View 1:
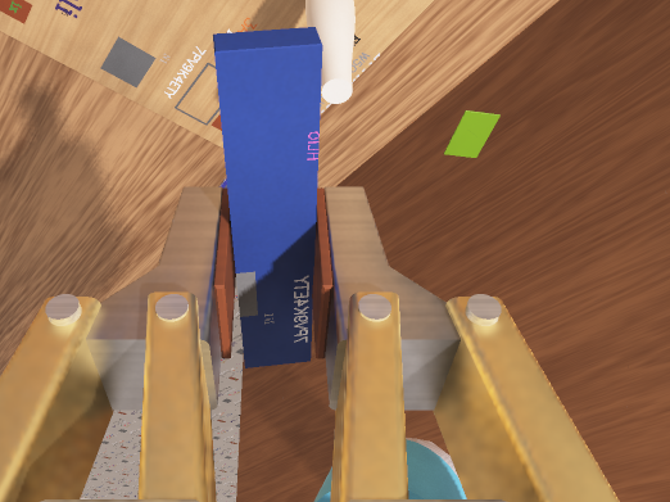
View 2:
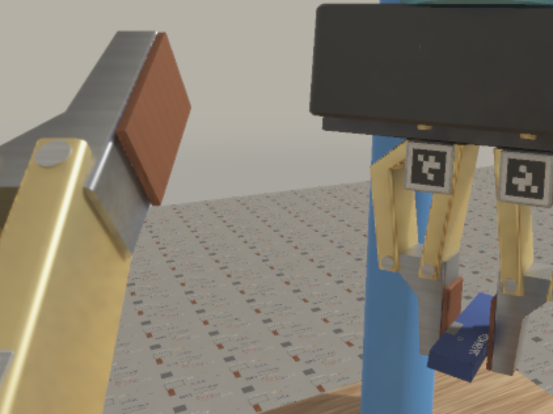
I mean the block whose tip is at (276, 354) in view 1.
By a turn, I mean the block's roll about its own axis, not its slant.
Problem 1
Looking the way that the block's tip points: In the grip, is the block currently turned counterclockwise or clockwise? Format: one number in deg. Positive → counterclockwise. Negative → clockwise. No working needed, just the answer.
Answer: 6
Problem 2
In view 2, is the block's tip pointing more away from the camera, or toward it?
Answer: Toward
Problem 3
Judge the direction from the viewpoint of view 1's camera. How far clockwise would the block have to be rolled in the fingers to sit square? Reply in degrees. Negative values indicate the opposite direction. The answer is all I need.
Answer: 6
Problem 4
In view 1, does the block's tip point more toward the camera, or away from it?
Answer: Away
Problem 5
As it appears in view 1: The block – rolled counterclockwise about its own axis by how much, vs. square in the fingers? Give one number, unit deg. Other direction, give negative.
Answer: 6
